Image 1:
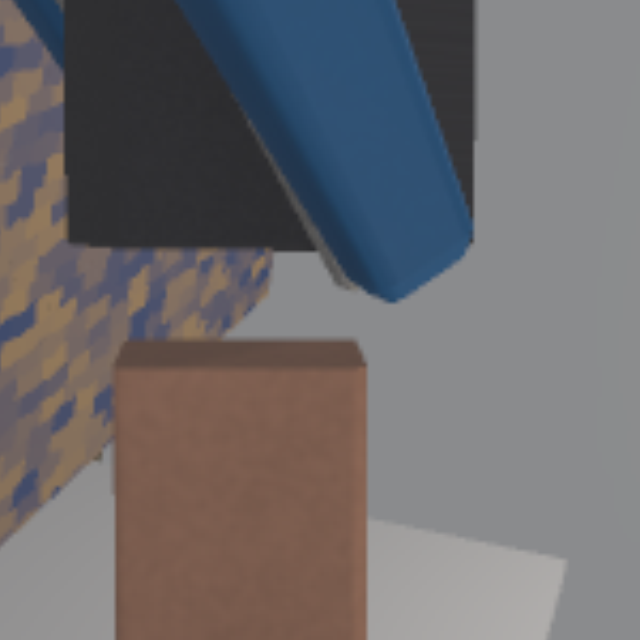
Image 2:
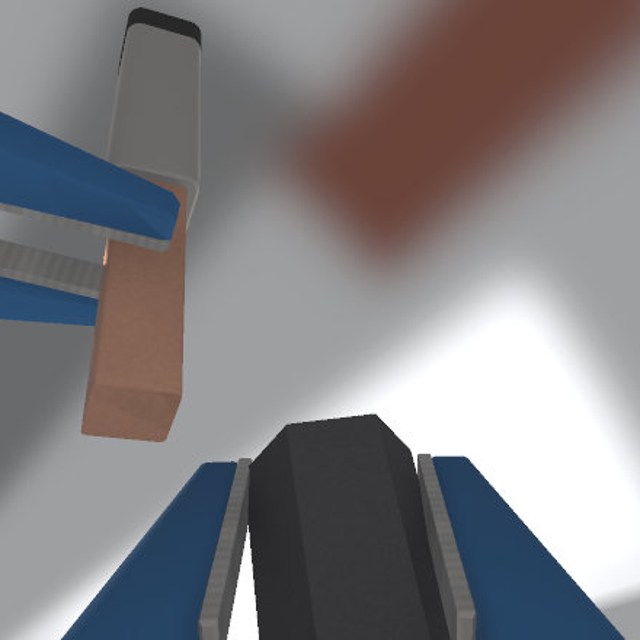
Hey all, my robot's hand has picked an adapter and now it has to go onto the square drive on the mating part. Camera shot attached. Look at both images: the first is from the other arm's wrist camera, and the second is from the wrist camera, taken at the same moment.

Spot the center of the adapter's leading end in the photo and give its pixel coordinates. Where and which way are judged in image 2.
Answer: [328, 459]
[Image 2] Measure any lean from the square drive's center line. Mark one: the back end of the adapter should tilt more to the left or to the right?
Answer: left
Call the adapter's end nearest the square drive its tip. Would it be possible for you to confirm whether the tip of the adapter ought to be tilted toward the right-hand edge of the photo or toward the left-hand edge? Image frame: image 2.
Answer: It ought to be tilted toward the right-hand edge.
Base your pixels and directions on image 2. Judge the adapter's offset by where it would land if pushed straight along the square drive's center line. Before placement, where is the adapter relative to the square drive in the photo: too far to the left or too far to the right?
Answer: It's too far to the right.
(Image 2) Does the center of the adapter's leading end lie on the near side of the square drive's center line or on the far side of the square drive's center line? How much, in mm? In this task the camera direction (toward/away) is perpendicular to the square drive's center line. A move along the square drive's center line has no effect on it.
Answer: 11 mm to the far side
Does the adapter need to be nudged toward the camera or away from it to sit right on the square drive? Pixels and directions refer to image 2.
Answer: Toward it
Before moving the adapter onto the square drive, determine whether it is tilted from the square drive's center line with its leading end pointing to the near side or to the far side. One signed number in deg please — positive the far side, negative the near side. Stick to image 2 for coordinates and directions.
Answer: -1
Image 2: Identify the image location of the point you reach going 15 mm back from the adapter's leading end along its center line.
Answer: [344, 546]
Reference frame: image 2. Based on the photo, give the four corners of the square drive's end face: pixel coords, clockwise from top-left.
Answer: [92, 383], [183, 394], [165, 442], [80, 434]
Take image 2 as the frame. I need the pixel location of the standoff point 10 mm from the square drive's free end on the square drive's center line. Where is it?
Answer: [126, 473]
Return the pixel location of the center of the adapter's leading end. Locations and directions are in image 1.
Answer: [266, 245]
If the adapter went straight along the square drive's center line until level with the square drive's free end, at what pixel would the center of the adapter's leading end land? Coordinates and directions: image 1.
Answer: [266, 294]
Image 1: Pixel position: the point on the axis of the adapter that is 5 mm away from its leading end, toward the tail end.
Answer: [266, 169]
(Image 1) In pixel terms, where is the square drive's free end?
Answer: [240, 353]
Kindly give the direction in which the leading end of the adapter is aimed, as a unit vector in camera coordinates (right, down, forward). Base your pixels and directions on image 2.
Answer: [-0.18, -0.72, 0.67]
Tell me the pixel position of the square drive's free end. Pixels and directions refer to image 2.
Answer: [130, 414]
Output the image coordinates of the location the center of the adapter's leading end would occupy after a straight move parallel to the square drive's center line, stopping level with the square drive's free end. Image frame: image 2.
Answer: [326, 442]
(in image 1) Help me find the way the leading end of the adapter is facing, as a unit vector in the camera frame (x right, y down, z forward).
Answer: [0.00, 0.99, 0.11]
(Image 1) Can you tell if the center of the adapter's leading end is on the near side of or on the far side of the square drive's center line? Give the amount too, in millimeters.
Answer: 32 mm to the far side
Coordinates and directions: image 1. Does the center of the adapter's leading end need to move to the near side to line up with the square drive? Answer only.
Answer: Yes
